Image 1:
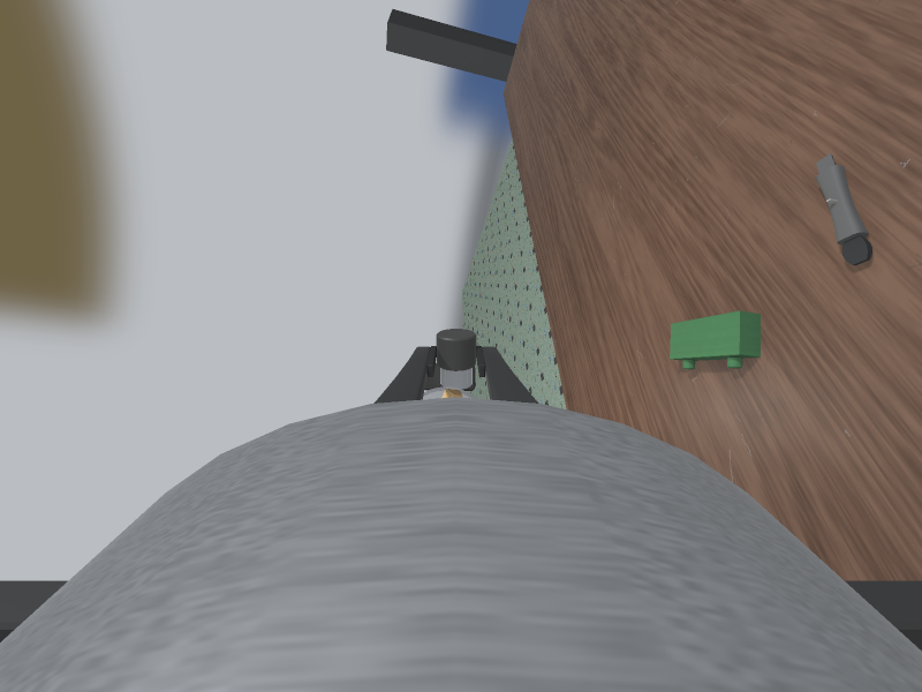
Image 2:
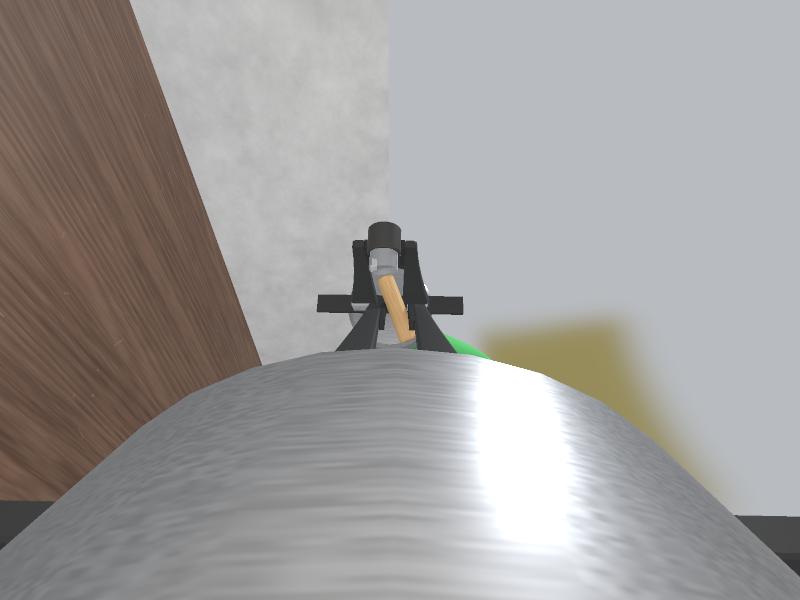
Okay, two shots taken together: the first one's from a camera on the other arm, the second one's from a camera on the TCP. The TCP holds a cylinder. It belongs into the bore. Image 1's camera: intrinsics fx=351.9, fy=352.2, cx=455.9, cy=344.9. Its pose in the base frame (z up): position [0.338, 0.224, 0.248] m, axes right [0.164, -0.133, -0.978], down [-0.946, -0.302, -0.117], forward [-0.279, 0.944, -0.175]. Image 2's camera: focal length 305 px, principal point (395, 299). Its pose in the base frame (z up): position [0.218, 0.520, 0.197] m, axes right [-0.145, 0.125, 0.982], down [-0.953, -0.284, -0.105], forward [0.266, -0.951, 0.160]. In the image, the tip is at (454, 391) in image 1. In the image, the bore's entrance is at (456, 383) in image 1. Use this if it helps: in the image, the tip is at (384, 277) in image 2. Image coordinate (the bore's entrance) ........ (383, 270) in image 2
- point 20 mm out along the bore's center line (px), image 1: (456, 421)
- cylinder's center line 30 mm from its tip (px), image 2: (405, 330)
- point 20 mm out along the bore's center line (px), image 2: (382, 307)
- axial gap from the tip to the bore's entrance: 3 mm
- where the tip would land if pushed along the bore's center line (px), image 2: (384, 271)
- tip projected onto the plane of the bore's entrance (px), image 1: (454, 384)

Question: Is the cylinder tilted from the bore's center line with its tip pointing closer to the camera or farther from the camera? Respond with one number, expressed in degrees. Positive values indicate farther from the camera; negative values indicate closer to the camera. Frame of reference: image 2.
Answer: 1.2

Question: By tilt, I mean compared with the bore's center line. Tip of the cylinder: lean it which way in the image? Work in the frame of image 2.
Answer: Right

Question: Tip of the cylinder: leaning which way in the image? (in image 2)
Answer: Left
